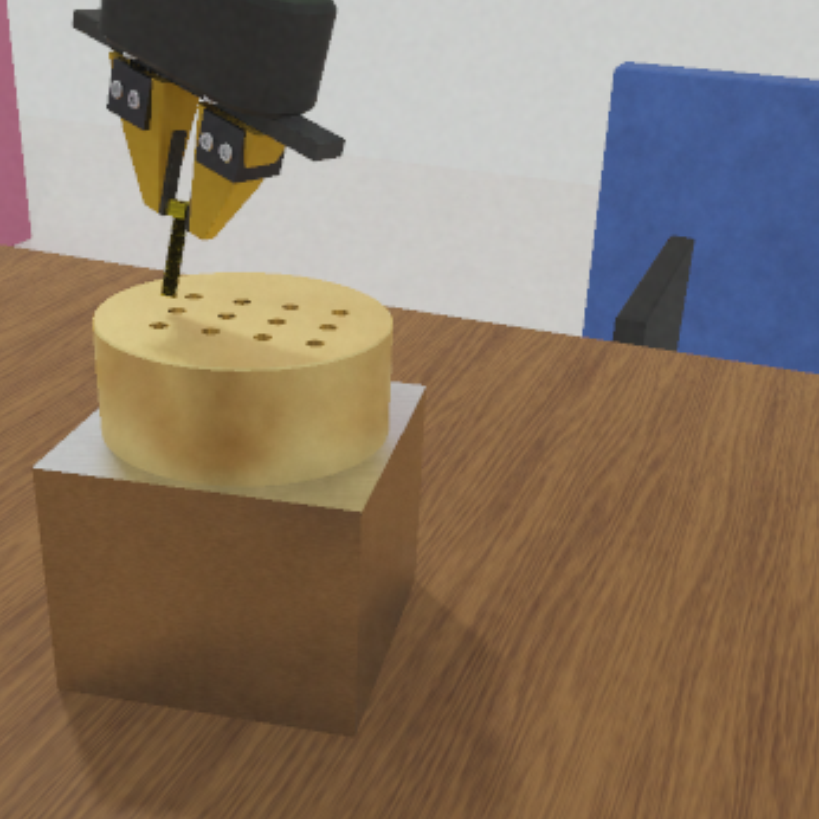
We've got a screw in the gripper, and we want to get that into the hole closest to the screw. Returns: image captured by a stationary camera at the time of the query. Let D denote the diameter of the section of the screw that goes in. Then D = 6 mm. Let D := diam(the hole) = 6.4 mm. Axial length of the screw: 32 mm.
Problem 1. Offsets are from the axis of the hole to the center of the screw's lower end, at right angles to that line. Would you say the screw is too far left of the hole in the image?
Yes
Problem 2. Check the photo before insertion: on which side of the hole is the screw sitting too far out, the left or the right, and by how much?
The left, 3 mm
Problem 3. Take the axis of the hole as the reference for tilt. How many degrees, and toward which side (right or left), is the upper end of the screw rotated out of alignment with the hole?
12° to the right
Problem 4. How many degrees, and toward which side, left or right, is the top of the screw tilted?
12 degrees, right
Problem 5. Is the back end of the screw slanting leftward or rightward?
It slants rightward.
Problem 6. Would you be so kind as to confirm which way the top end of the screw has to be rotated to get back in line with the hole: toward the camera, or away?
Toward
